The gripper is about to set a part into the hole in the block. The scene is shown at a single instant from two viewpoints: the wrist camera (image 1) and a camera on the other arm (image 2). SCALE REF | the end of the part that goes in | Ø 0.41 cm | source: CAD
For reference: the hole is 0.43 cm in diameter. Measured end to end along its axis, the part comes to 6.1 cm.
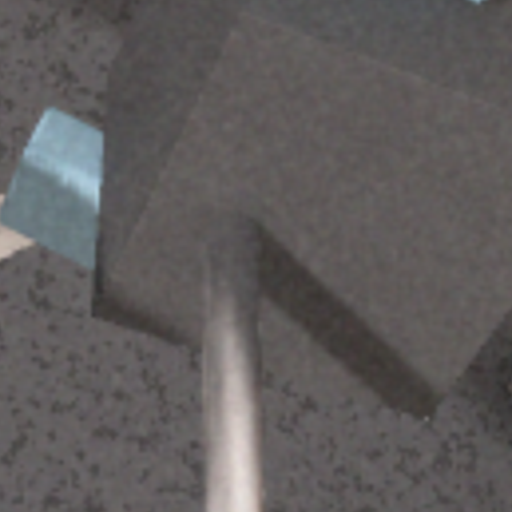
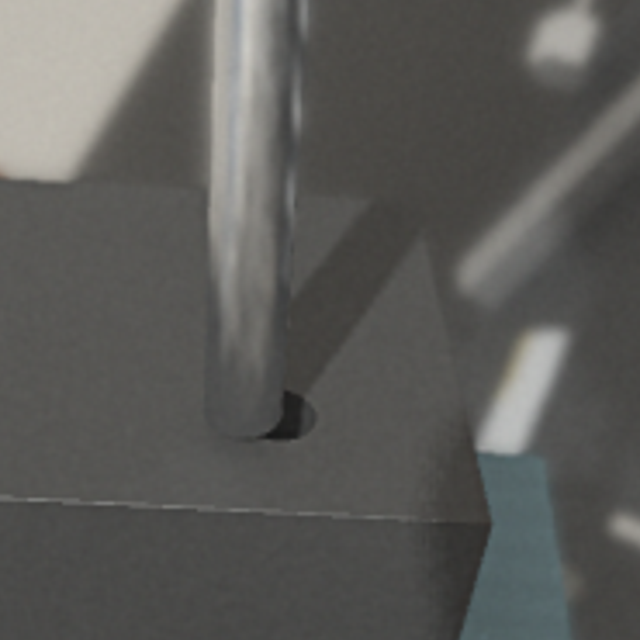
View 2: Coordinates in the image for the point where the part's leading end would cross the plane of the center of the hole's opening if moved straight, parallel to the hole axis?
(240, 422)
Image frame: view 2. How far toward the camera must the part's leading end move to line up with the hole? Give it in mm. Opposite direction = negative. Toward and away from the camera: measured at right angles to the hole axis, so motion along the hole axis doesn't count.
-1.1
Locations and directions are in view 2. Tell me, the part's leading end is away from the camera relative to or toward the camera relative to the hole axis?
Toward
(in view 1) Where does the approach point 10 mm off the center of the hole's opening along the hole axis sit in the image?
(231, 346)
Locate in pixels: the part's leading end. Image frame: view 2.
(242, 411)
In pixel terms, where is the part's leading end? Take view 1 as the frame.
(231, 237)
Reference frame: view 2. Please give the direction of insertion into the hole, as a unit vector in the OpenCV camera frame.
[-0.07, 0.76, 0.64]
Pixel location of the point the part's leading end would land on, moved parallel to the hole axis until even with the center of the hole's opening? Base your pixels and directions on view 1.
(231, 230)
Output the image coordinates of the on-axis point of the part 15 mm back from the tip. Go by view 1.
(232, 372)
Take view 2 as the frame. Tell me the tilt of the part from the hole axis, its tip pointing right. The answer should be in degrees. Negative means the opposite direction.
4
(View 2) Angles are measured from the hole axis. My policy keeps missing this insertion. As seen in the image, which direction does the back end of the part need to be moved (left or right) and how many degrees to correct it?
Right, 4 degrees
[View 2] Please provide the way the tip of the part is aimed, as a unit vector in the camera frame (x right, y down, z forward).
[0.00, 0.75, 0.66]
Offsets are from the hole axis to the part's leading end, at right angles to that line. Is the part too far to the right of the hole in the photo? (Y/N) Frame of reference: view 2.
N
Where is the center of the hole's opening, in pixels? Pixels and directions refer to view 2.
(276, 414)
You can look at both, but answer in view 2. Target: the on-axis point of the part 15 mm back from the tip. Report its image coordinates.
(254, 163)
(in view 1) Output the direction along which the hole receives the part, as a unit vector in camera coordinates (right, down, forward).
[0.01, -0.79, 0.61]
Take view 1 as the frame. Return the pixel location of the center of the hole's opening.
(231, 252)
